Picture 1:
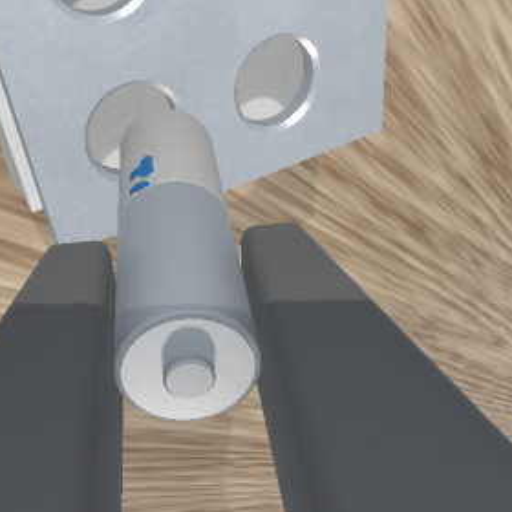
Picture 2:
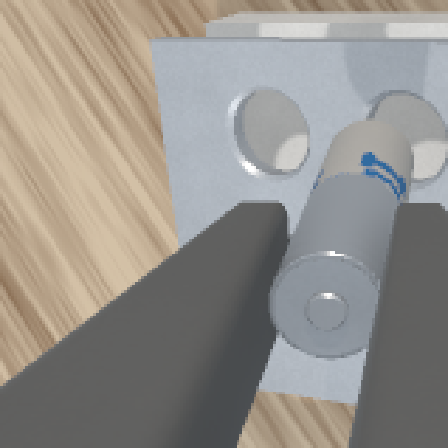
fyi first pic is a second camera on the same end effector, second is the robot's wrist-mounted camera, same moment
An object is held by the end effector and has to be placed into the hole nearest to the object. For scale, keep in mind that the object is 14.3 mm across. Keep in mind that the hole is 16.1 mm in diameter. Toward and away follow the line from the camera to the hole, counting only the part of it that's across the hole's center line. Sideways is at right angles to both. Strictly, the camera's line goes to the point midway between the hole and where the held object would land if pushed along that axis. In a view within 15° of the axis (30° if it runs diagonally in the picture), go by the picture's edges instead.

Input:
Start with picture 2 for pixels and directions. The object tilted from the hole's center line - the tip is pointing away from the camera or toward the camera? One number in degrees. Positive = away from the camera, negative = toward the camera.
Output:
17
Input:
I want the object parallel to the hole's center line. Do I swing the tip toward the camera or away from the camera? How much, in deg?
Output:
Toward, 17°
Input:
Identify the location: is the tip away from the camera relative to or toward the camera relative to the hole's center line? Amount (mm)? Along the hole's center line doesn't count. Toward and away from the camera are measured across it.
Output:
Away, 1.2 mm
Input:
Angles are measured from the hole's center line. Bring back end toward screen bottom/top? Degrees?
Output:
Toward screen top, 14°
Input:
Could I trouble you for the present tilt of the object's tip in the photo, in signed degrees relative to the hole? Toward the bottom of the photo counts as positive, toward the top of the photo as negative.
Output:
-14°
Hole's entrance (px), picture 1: (137,133)
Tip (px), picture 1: (166,151)
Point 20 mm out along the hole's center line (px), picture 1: (191,186)
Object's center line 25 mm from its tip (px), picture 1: (175,236)
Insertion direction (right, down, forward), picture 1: [-0.48, -0.52, 0.70]
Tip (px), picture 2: (371,160)
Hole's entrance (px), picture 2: (402,140)
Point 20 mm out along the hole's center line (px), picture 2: (345,175)
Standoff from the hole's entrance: 9.8 mm
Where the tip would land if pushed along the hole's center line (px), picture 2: (398,144)
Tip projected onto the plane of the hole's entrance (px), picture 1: (141,128)
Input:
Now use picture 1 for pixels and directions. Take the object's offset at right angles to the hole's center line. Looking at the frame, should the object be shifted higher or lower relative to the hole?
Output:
Lower
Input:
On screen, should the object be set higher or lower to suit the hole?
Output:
lower
